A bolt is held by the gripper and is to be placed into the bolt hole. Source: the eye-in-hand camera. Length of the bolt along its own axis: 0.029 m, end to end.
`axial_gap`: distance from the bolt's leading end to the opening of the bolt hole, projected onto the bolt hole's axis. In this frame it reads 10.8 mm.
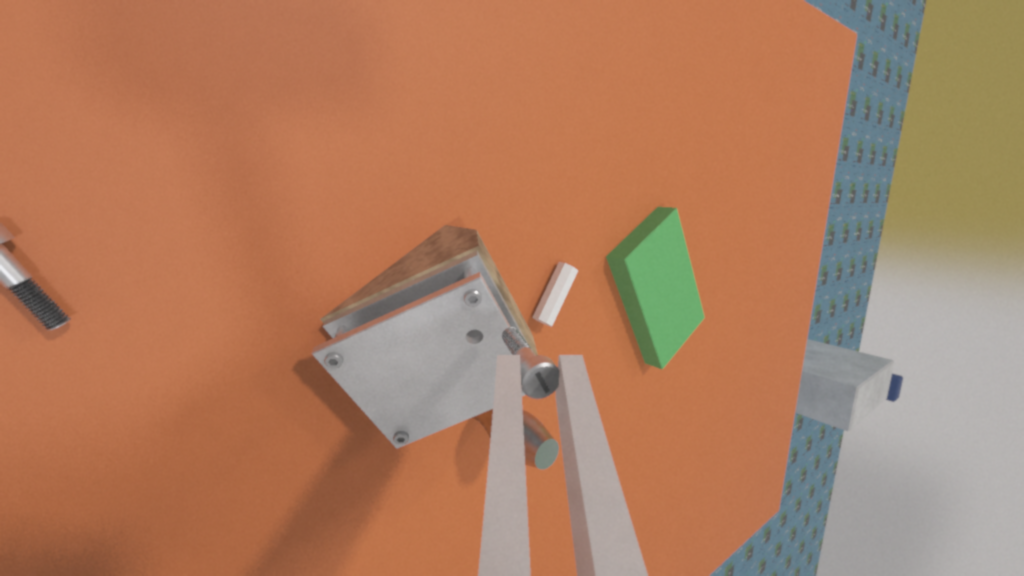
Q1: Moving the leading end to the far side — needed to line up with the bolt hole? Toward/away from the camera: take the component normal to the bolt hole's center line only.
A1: yes
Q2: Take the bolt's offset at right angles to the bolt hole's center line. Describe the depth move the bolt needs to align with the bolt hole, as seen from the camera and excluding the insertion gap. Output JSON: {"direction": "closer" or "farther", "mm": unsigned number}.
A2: {"direction": "farther", "mm": 6.8}
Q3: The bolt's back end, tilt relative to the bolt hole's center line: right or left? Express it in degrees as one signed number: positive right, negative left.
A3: 12
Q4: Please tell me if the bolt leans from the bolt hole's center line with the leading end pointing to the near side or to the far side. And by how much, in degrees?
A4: far side, 7 degrees
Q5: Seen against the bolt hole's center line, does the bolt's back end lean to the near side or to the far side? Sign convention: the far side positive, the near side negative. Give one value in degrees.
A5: -7
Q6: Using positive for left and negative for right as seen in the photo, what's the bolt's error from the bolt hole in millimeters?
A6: -12.0 mm
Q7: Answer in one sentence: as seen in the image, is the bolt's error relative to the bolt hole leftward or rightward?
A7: Its error is rightward.
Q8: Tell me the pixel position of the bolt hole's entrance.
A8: [474, 336]
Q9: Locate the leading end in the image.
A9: [509, 334]
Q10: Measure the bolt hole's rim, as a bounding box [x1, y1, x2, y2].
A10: [465, 329, 483, 343]
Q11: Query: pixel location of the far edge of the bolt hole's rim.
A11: [475, 343]
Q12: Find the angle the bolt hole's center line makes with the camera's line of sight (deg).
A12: 36 degrees
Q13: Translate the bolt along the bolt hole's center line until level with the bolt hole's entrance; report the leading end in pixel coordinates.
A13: [506, 316]
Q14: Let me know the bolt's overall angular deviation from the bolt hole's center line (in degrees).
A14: 14 degrees
